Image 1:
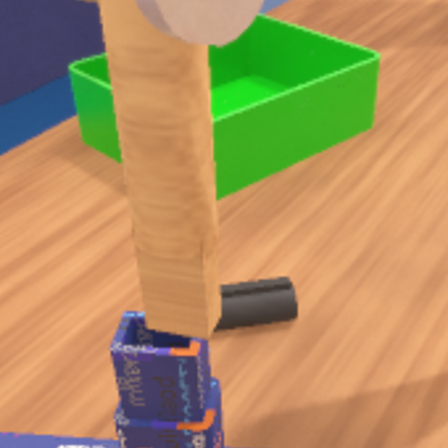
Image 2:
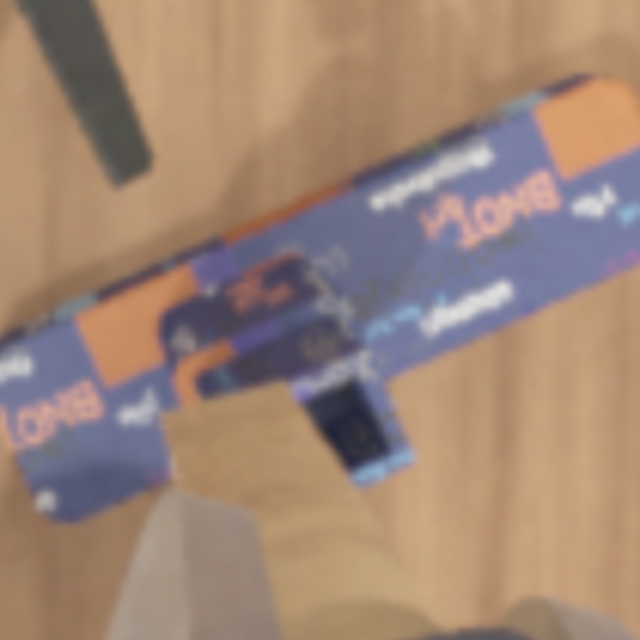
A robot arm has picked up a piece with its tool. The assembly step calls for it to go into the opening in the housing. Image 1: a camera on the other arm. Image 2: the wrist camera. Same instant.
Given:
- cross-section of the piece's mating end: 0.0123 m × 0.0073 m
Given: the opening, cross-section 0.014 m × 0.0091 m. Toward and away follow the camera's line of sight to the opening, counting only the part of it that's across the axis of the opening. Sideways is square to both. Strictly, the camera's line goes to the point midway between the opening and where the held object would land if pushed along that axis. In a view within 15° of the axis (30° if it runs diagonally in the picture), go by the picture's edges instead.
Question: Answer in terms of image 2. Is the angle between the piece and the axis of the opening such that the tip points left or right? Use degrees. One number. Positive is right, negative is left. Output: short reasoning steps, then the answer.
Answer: Tip at (230, 432)
30 mm back along its center line: (275, 532)
If it were straight, that would be at (275, 532)
The difference has a component of 0.0 px left
At about 12.71 px/mm, that's 0.0 / 12.71 = 0.0 mm
Its rear end leans asin(0.0 / 30) = 0° that way
Answer: 0

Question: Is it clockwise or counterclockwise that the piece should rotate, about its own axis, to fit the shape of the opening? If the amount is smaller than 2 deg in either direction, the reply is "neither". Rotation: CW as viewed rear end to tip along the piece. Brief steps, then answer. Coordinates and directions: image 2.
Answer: Across its tip, its midline runs from (171, 447) to (289, 417)
Matched to the opening, that would run from (174, 458) to (285, 407)
So it's rolled about 10° clockwise
Answer: counterclockwise

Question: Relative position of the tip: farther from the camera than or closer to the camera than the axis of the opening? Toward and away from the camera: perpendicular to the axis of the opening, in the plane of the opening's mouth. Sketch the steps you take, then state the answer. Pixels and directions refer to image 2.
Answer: Image 2: tip at (230, 432), opening at (313, 442)
Image 1: tip at (184, 322), opening at (159, 332)
Let g be the gap along the axis, d the offset away from image 2's camera, and s the offset to the right in image 2
s ≈ -6.8 mm
In image 2 it looks -4.9 mm out along the axis: 0.31 g + 0.95 d + 0.06 s = -4.9
In image 1 it looks 1.3 mm out along the axis: 0.77 g + 0.62 d + 0.14 s = 1.3
Solving: g = 9.1 mm, d = -7.7 mm
Answer: closer
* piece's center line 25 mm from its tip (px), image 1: (173, 207)
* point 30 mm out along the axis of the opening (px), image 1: (142, 204)
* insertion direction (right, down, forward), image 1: [-0.02, 0.75, 0.66]
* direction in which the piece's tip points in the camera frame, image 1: [-0.02, 0.75, 0.66]
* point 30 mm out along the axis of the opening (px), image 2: (372, 538)
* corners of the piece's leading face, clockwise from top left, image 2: (162, 412), (281, 382), (297, 452), (179, 482)
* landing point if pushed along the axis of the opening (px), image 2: (219, 408)
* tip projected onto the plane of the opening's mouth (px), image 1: (188, 358)
